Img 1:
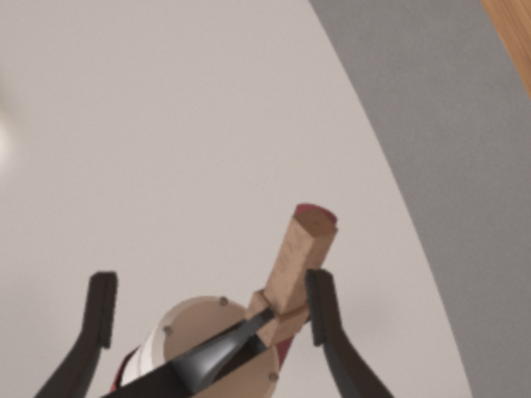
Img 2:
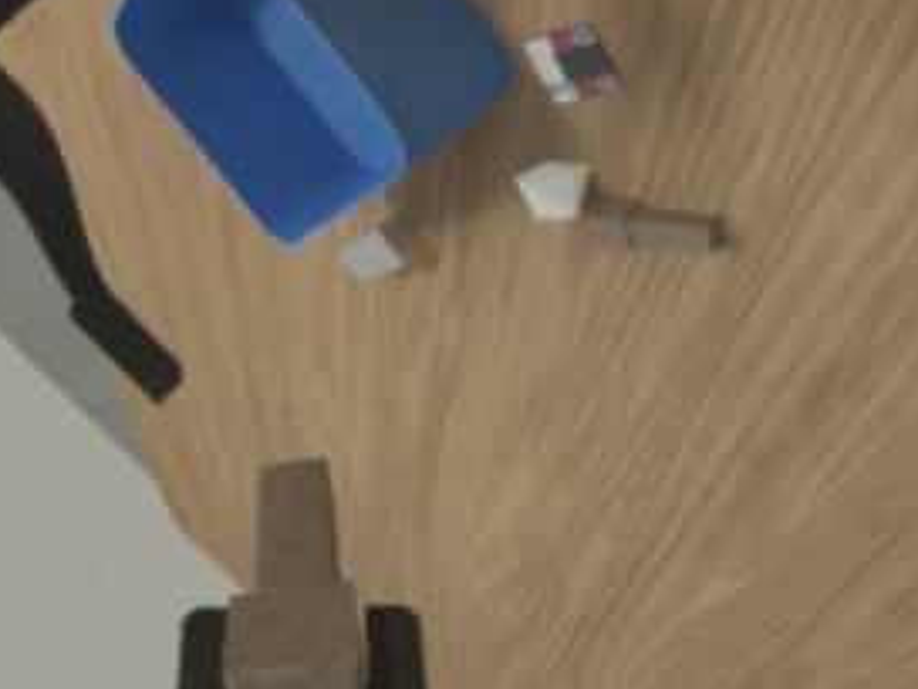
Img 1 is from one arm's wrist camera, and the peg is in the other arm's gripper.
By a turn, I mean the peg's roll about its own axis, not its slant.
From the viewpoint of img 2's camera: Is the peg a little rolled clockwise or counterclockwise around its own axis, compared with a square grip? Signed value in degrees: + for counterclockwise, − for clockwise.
7.7

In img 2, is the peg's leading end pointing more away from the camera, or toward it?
away

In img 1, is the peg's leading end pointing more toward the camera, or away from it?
toward
